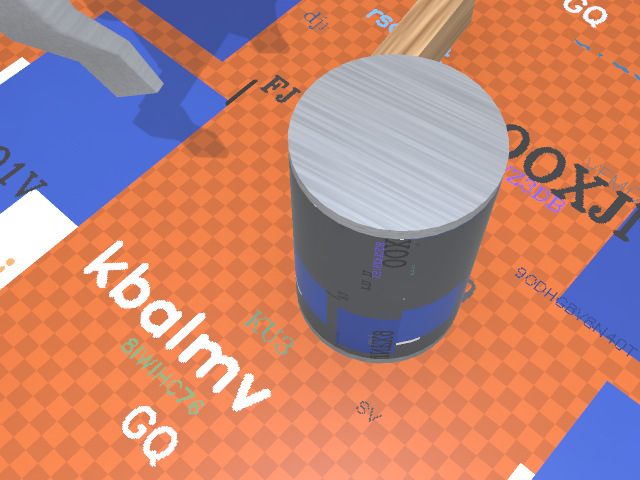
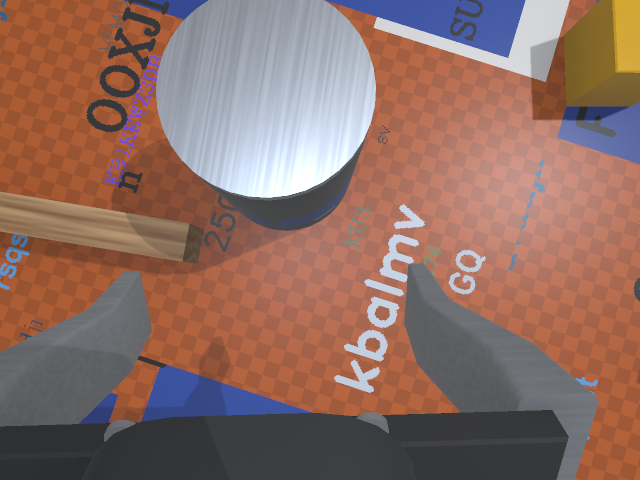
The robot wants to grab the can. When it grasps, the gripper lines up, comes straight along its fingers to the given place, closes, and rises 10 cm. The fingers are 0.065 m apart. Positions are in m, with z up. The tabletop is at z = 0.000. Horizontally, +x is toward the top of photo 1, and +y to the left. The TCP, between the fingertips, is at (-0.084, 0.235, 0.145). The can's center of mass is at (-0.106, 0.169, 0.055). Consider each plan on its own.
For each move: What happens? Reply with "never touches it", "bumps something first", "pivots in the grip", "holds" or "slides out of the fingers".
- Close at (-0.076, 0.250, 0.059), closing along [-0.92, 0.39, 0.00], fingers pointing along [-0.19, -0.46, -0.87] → never touches it
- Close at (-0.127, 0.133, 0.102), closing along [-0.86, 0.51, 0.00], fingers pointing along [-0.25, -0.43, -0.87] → slides out of the fingers
